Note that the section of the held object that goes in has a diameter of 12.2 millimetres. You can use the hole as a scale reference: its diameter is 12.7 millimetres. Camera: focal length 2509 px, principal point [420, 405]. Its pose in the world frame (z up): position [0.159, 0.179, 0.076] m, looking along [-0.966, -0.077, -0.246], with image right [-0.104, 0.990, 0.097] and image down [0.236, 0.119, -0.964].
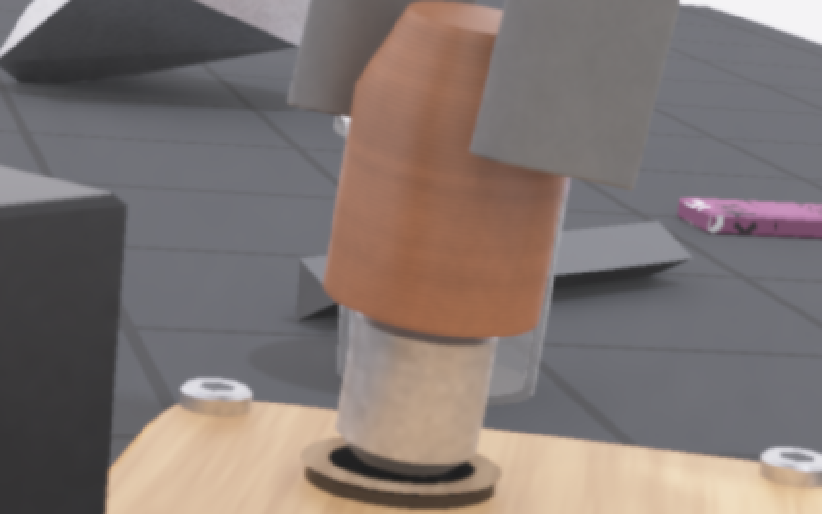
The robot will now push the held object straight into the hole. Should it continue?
No. Swing the held object's rear end 4 deg left and 4 deg away from the camera, pivoting on its tip. Then push it straight in.
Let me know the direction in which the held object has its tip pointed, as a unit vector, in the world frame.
[-0.07, -0.08, -0.99]
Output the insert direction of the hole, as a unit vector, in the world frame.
[0.00, 0.00, -1.00]
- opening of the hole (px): [401, 463]
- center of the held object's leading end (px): [402, 456]
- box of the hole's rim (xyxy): [327, 443, 475, 485]
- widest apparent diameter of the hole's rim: 148 px
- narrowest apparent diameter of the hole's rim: 40 px
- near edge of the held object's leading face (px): [400, 473]
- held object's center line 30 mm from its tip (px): [464, 114]
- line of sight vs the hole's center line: 74 deg
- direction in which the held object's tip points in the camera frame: [-0.17, 0.93, 0.32]
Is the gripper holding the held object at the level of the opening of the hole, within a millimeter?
yes
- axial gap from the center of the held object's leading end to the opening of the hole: 0.6 mm
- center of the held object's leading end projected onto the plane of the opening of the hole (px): [402, 463]
